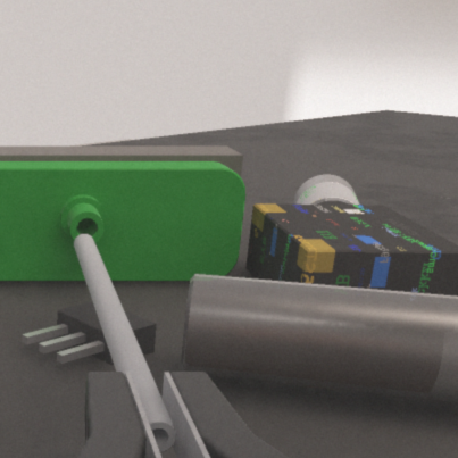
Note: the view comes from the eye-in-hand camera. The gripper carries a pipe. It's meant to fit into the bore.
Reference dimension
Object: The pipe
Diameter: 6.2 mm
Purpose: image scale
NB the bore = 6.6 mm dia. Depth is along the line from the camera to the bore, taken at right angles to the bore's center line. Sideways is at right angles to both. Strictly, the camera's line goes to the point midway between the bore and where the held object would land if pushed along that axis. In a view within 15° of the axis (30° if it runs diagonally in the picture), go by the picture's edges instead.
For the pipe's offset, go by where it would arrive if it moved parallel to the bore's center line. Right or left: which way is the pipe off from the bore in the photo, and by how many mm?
Left, 3 mm
